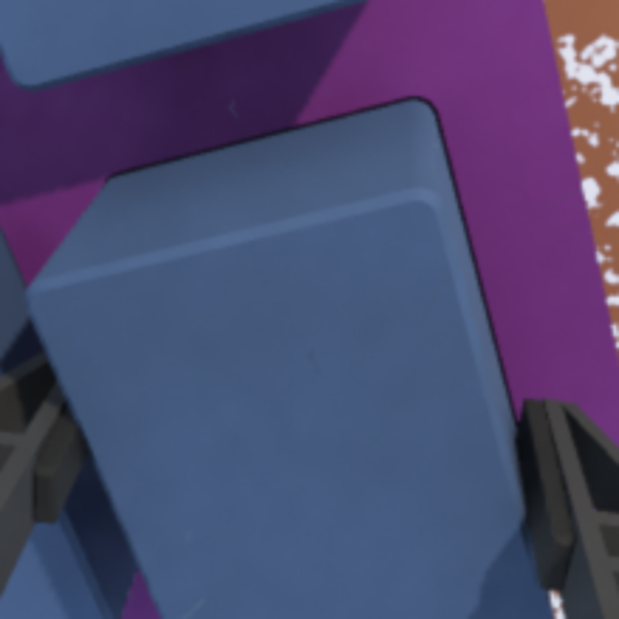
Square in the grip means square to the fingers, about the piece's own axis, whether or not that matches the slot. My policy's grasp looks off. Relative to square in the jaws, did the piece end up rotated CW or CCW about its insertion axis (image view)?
CCW

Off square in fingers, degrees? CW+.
-23°
